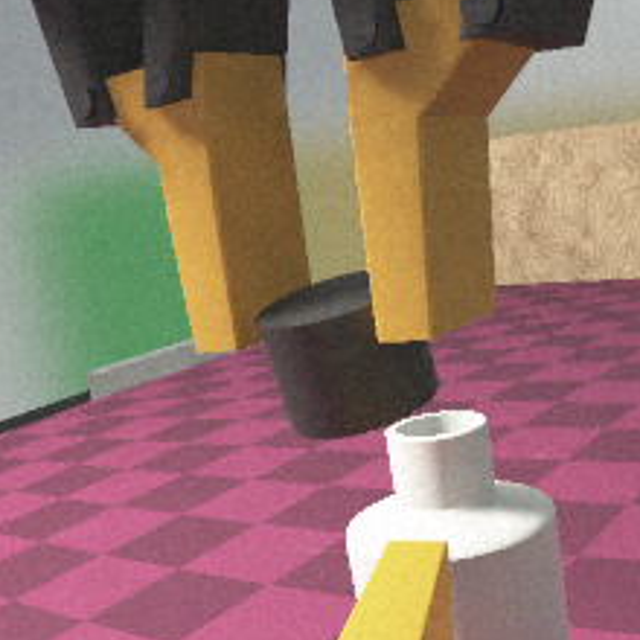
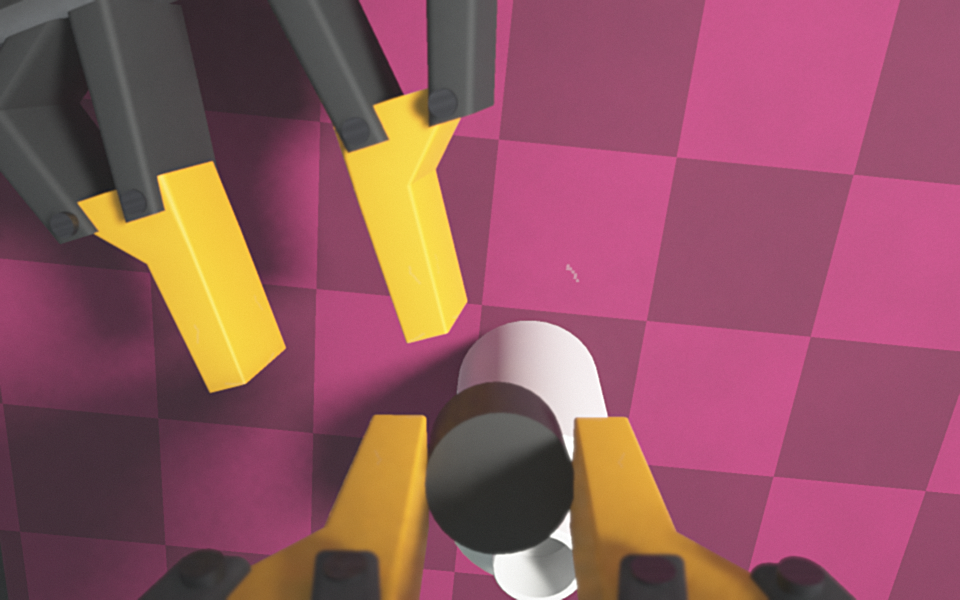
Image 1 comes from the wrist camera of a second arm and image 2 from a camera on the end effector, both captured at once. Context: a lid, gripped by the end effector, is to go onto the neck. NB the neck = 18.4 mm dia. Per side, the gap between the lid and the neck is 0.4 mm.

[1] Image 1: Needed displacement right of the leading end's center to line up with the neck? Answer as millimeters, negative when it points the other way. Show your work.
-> Leading end at [365, 403], neck at [436, 424]
Gap along the axis ≈ 13.5 mm
Pushed straight on, it lands at [379, 494]
Its miss has a component of 65.3 px left
Scale that way ≈ 6.18 px/mm
Offset = 65.3 / 6.18 = 10.6 mm
So: 10.6
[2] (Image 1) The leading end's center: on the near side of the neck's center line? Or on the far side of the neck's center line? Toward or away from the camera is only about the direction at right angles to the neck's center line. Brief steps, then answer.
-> Image 1: leading end at [365, 403], neck at [436, 424]
Image 2: leading end at [496, 445], neck at [539, 567]
Let g be the gap along the axis, d the offset away from image 1's camera, and s the offset to the right in image 1
s ≈ -10.6 mm
In image 1 it looks 4.3 mm out along the axis: 0.97 g + 0.25 d + 0.01 s = 4.3
In image 2 it looks -19.3 mm out along the axis: 0.64 g + 0.69 d + 0.34 s = -19.3
Solving: g = 13.7 mm, d = -35.4 mm
So: near side
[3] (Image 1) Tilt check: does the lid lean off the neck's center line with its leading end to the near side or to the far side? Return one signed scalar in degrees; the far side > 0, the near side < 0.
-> 8
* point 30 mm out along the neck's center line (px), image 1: [413, 258]
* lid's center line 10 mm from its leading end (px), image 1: [345, 338]
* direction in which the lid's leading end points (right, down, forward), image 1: [0.21, 0.89, 0.40]
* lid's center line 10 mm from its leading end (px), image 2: [498, 468]
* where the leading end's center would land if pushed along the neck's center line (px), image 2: [496, 405]
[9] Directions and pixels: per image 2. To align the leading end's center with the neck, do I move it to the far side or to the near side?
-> far side
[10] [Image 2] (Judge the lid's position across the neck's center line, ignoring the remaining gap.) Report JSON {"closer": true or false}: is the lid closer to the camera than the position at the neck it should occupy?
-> {"closer": true}
